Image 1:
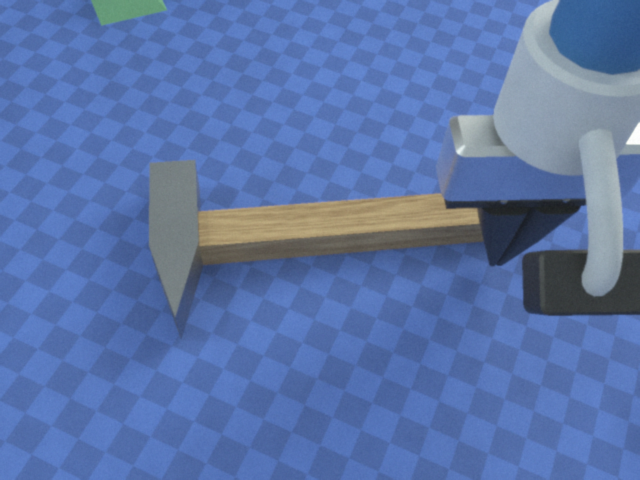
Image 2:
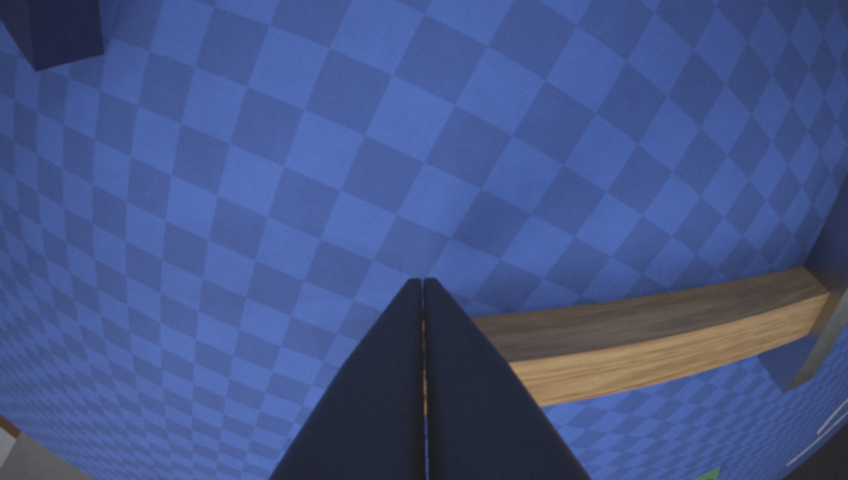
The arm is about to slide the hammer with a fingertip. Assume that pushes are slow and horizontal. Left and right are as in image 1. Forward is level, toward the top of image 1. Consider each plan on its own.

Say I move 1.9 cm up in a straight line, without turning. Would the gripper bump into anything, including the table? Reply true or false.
false

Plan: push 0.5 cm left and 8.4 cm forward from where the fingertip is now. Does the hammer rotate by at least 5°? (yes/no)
yes

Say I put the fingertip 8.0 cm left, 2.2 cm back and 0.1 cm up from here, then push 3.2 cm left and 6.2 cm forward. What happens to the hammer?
It slides, and turns counterclockwise by about 25° (seen from above).

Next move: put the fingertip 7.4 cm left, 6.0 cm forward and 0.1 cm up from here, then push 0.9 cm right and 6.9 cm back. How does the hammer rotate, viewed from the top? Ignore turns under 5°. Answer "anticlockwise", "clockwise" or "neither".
clockwise

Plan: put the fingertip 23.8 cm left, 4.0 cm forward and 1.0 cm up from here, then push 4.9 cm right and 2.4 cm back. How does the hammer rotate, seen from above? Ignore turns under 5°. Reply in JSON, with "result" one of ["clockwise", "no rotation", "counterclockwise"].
{"result": "clockwise"}

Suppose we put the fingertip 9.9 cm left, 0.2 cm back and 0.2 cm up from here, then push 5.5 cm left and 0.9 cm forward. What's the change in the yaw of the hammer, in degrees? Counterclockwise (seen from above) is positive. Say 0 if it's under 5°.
15

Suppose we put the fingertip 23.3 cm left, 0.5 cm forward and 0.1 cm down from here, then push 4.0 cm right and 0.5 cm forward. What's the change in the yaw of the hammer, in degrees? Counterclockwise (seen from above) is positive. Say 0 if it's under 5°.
0

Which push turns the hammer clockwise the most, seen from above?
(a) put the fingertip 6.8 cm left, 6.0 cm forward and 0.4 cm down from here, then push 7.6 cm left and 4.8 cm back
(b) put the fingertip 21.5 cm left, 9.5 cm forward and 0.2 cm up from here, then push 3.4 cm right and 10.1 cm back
(a)

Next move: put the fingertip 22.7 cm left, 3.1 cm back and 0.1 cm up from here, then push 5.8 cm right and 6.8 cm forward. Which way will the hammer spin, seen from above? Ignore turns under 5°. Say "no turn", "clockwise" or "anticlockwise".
no turn

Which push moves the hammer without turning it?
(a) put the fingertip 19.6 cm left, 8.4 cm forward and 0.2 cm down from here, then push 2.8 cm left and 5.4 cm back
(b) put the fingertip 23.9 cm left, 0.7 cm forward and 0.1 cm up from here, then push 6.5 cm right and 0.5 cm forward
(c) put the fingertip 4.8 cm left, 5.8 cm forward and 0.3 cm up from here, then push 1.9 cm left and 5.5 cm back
(b)
